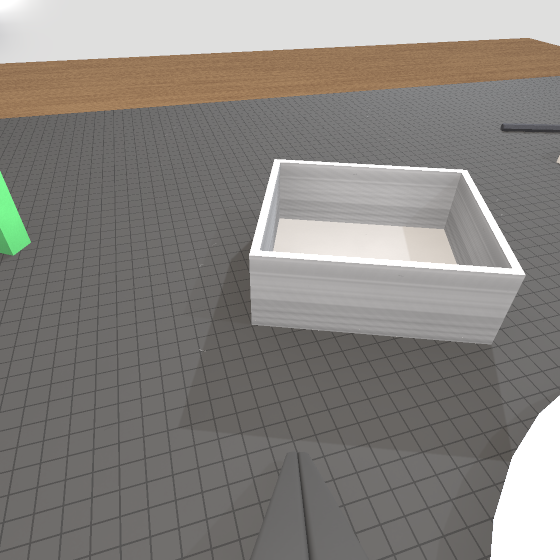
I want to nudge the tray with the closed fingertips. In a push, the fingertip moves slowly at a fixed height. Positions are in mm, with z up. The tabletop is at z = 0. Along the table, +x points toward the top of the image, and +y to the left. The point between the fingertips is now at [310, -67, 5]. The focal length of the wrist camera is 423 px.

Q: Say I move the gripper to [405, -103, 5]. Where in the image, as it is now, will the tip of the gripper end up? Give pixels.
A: [360, 285]

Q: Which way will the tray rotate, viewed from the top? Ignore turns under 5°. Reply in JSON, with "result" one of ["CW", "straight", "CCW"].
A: {"result": "straight"}

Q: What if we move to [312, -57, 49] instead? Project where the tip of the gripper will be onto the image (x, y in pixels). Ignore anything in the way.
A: [270, 373]
